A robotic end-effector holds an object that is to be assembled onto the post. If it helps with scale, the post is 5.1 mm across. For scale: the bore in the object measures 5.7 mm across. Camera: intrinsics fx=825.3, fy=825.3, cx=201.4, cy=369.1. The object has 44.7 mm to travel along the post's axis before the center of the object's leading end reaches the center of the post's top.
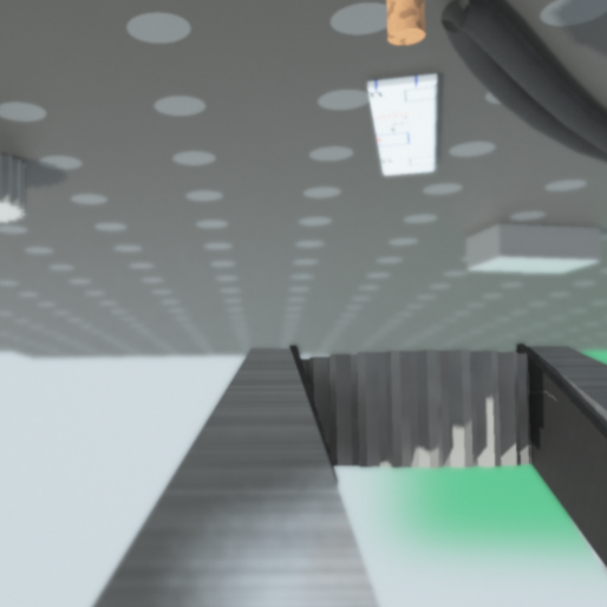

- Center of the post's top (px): [406, 36]
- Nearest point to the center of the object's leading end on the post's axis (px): [414, 356]
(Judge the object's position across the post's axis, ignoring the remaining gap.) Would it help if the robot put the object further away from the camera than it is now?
No
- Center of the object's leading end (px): [407, 359]
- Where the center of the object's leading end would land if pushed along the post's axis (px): [400, 52]
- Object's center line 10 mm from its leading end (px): [409, 430]
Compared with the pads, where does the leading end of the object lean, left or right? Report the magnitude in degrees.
0.0 degrees
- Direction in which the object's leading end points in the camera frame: [-0.01, -1.00, 0.07]
